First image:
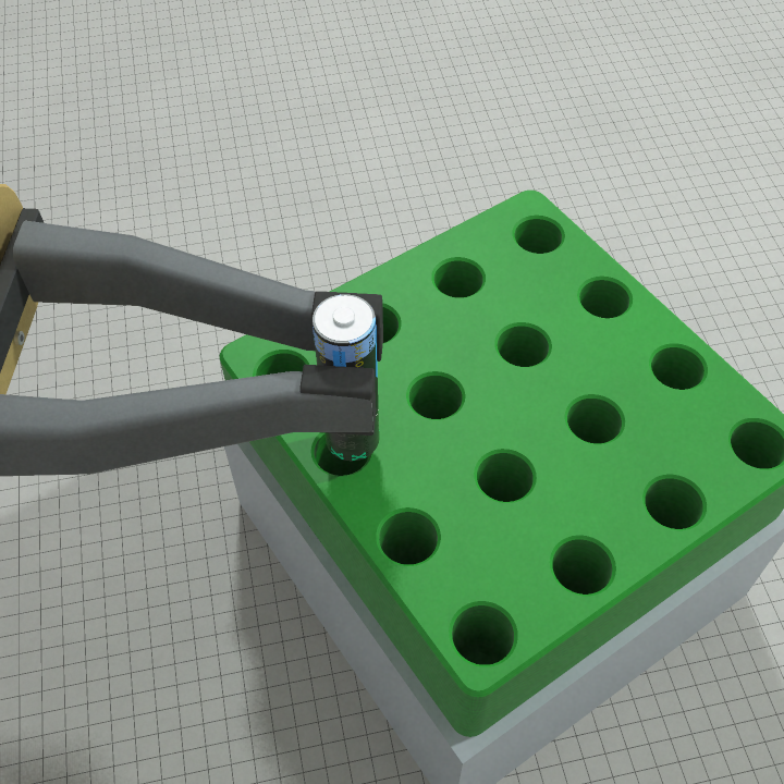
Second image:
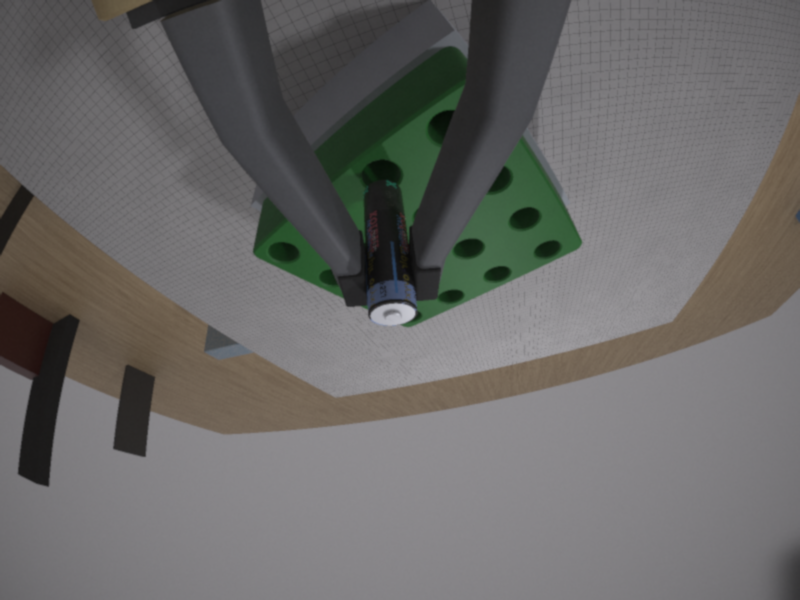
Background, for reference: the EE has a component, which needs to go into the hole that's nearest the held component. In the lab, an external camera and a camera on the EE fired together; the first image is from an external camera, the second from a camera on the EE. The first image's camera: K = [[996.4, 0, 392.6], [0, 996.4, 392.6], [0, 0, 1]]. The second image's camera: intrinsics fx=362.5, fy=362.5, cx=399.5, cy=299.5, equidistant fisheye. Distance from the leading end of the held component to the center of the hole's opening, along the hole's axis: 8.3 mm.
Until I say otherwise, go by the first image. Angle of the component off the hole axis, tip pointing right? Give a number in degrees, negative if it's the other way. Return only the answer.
0.0

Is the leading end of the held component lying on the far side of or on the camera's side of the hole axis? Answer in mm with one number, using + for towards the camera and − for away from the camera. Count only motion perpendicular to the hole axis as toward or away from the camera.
1

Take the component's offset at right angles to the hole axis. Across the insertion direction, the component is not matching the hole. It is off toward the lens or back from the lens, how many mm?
Toward the lens, 1 mm.

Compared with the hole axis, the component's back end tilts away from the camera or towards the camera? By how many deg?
0.0 deg
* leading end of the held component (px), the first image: (352, 438)
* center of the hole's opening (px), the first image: (341, 450)
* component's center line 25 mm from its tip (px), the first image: (349, 396)
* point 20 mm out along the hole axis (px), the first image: (338, 418)
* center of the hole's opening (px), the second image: (381, 176)
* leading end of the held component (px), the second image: (382, 194)
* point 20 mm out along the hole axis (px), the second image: (383, 204)
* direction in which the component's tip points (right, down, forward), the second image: [-0.09, -0.86, 0.51]
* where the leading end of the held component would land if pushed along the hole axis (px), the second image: (381, 182)
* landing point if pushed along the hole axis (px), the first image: (353, 451)

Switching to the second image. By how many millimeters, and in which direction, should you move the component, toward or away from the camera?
4 mm toward the camera

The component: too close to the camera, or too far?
Too far
